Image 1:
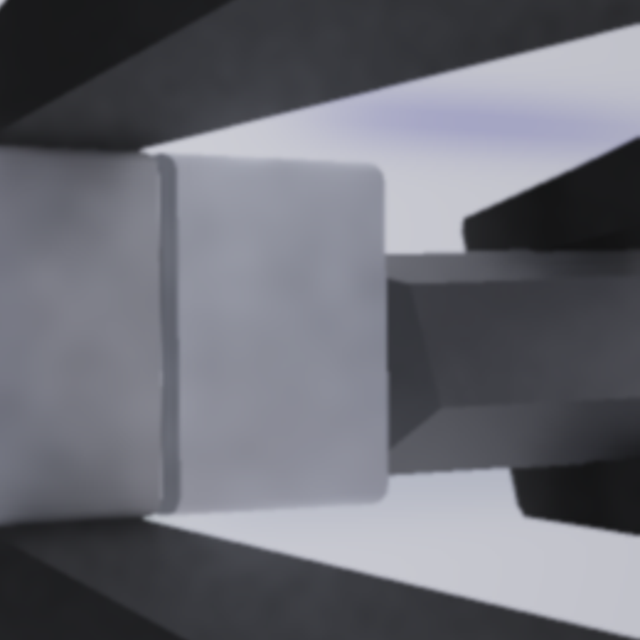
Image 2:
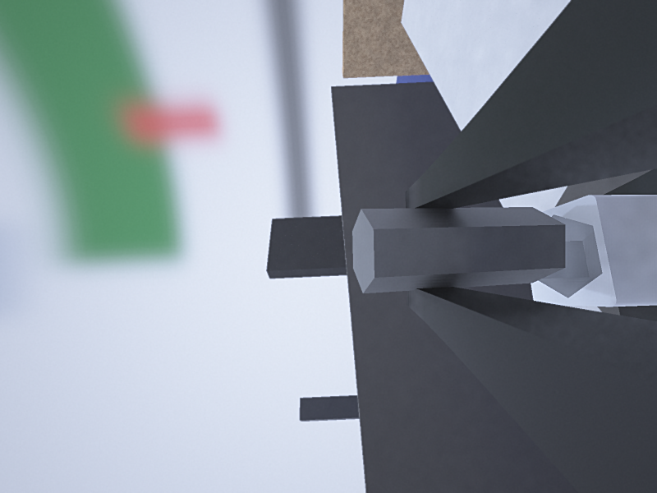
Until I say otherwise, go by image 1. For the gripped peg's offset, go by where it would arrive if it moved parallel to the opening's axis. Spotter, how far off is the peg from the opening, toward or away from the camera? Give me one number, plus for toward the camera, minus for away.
+0.7 mm

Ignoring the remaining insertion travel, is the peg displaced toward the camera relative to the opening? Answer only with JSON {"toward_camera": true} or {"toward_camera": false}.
{"toward_camera": true}

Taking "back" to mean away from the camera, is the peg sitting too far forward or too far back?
too far forward

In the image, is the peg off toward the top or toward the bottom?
Bottom

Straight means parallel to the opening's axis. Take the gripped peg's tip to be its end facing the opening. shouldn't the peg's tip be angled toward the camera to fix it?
yes

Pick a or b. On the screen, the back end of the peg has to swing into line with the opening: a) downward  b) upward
a
